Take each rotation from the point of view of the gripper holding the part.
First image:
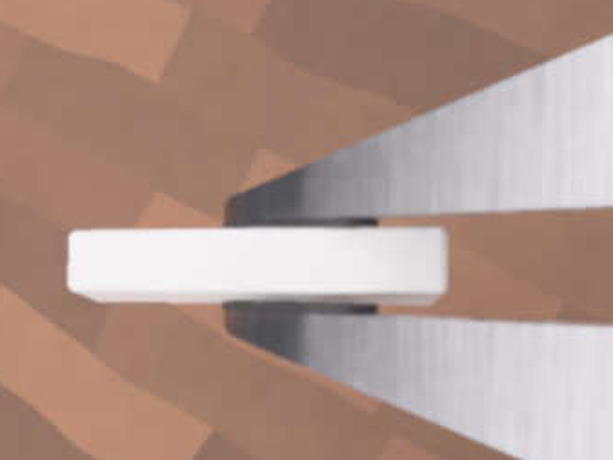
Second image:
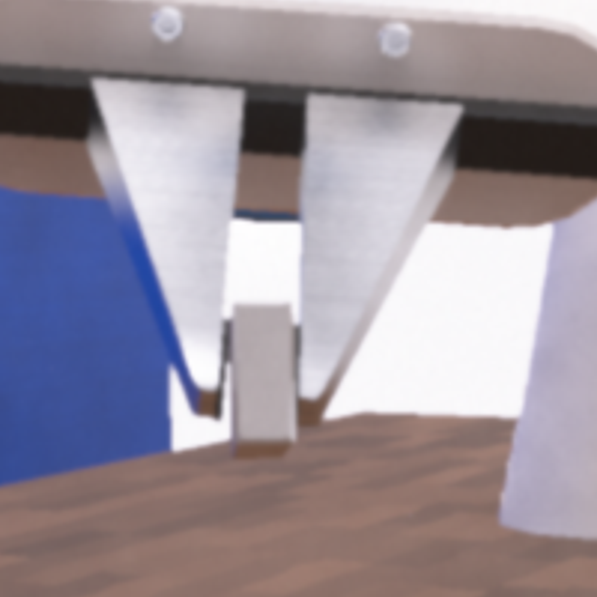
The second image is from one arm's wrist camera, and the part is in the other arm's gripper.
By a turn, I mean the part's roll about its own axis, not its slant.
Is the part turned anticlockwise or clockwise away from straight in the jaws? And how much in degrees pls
Clockwise, 6°
